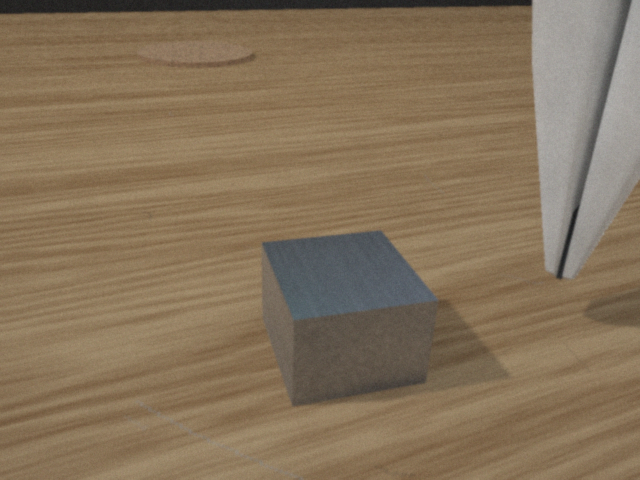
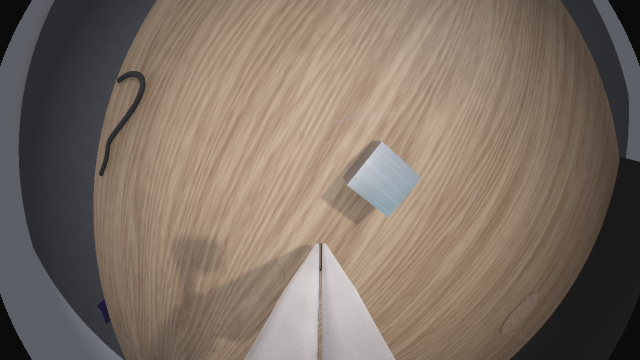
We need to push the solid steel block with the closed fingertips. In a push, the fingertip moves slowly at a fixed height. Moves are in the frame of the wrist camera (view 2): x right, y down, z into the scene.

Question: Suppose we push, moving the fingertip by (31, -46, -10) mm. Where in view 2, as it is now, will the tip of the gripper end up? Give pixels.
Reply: (368, 183)

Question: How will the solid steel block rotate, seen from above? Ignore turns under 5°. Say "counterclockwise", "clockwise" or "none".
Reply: clockwise
